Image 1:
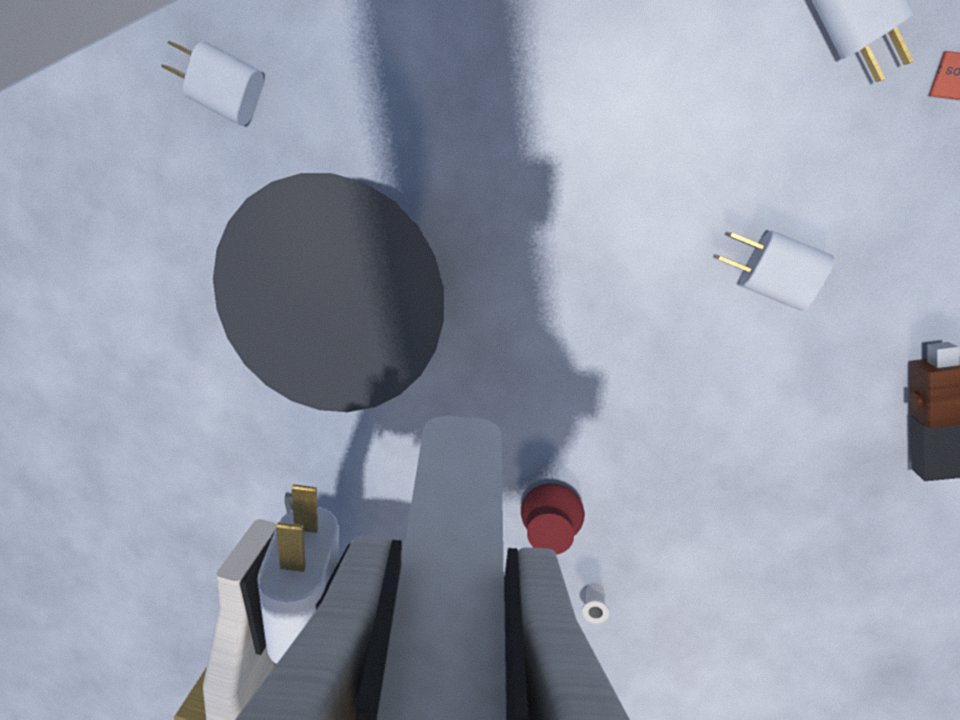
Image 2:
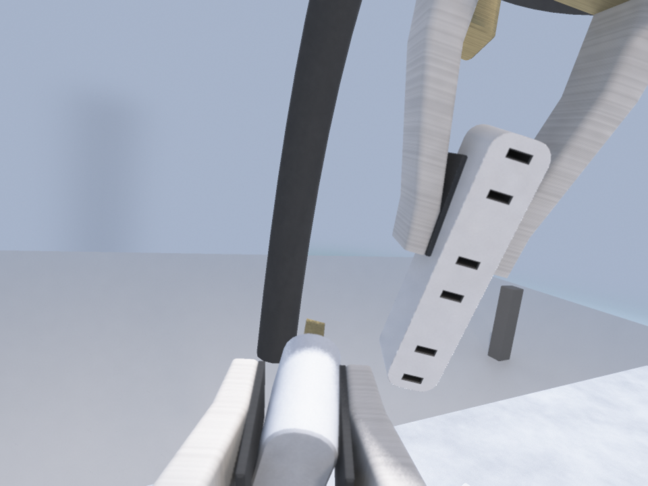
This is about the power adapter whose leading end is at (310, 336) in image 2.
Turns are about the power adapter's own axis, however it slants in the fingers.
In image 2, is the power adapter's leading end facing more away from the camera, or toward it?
Away

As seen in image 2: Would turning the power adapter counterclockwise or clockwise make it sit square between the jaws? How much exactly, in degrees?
Counterclockwise, 12 degrees
